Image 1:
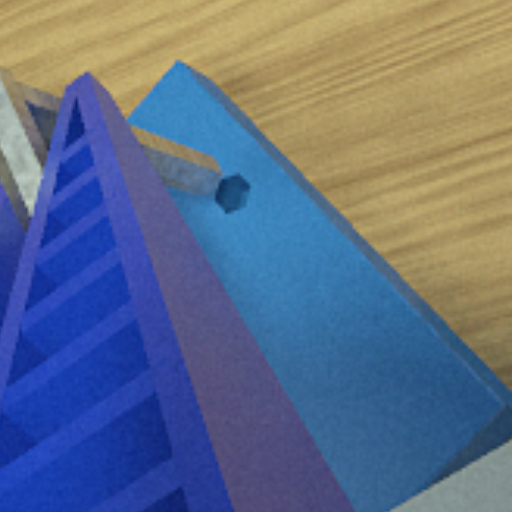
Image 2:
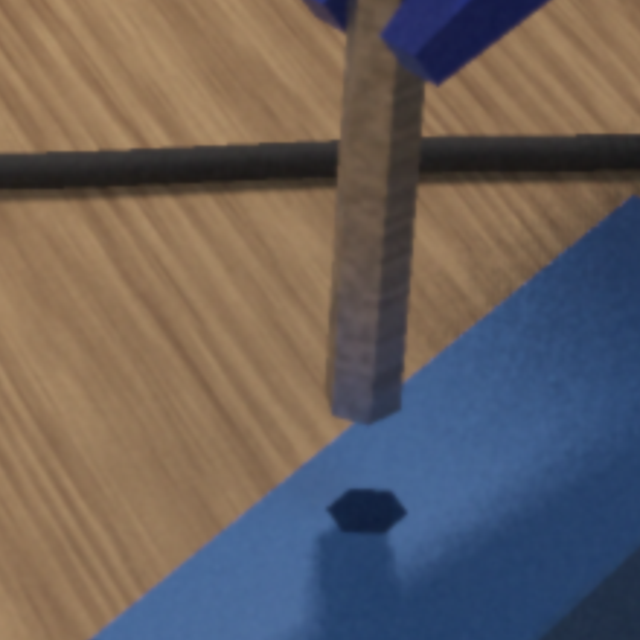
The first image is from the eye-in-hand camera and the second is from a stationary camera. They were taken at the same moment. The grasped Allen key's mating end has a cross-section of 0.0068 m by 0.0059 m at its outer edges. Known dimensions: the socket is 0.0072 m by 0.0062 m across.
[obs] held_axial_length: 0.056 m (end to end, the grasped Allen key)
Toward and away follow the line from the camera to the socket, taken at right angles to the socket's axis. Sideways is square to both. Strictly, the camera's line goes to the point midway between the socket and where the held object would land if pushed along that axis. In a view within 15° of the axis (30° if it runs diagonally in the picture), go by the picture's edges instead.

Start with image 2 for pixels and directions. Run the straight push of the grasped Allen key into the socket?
No. Tilt the grasped Allen key's tail end 4 degrees to the left, pivoting on its tip. Roll it 13 degrees anticlockwise, as seen from its tail end. Move the grasped Allen key 1.0 mm nearer to the camera. Then guide it straight in.

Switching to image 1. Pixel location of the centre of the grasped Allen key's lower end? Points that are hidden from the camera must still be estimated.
(206, 176)

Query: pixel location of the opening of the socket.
(232, 193)

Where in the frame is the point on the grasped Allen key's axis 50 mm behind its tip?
(9, 106)

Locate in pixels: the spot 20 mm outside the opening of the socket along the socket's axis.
(170, 163)

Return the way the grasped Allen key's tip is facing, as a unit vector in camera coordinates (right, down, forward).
[0.58, 0.21, 0.79]

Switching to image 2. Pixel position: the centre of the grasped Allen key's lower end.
(362, 405)

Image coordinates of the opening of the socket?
(367, 511)

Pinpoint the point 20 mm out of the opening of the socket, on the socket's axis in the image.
(365, 320)

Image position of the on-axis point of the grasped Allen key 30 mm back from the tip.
(382, 101)

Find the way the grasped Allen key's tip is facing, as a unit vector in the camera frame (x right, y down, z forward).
[-0.06, 0.80, 0.59]

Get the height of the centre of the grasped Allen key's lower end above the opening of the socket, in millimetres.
10.6 mm

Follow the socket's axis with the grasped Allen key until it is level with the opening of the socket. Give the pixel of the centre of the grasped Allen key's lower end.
(363, 504)

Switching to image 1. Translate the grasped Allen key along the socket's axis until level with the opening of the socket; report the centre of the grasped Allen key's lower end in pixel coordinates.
(237, 192)
